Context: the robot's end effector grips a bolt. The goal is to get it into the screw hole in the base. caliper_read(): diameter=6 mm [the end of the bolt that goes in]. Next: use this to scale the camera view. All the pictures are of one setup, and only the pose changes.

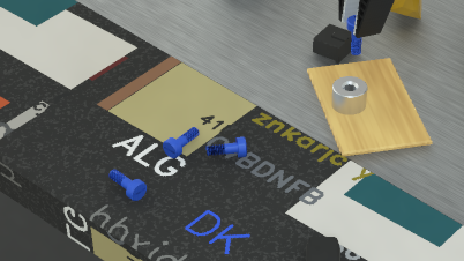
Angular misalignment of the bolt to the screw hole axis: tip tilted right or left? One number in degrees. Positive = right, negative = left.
1

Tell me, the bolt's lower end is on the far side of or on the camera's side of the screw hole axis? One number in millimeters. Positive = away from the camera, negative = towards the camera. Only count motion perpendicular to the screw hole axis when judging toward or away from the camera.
-0.7

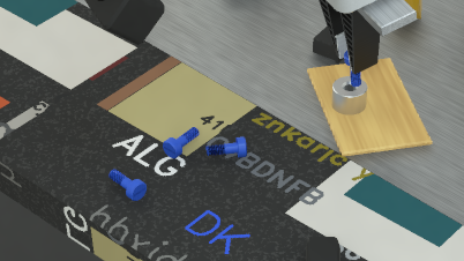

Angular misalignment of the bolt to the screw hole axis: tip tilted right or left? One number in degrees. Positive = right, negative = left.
6

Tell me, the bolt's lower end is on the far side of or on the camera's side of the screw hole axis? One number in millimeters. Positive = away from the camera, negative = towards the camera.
-3.8

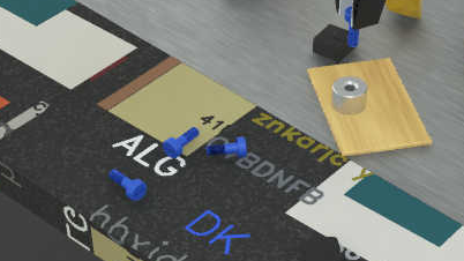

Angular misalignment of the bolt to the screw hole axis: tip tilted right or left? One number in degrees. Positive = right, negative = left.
0

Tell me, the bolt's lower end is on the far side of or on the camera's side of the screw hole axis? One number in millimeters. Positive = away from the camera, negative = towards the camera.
0.0

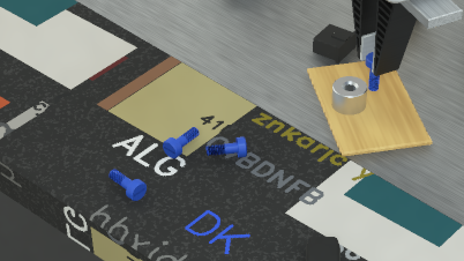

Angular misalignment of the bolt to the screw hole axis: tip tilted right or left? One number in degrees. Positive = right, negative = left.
0

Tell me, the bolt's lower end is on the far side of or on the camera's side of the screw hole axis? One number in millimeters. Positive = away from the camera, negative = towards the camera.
-0.9

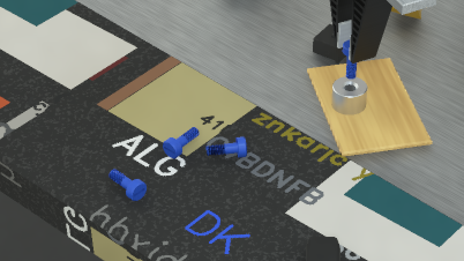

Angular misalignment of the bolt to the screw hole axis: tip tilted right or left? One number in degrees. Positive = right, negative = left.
0

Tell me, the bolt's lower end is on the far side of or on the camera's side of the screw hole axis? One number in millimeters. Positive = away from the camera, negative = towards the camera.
0.0

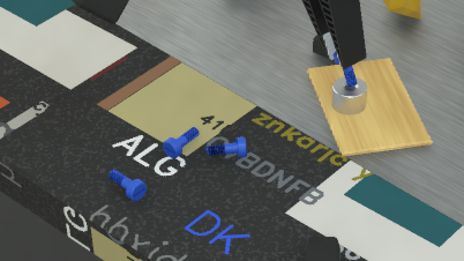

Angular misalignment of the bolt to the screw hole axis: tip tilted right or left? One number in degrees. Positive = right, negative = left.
18

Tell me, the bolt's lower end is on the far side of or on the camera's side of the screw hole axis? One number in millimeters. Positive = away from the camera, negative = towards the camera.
-0.2

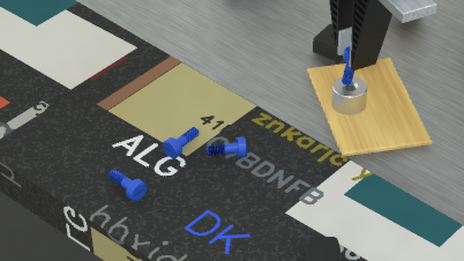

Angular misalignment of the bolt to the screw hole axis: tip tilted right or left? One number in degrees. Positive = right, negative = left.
-9

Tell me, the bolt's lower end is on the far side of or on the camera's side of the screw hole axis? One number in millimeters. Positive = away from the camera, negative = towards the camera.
-1.3
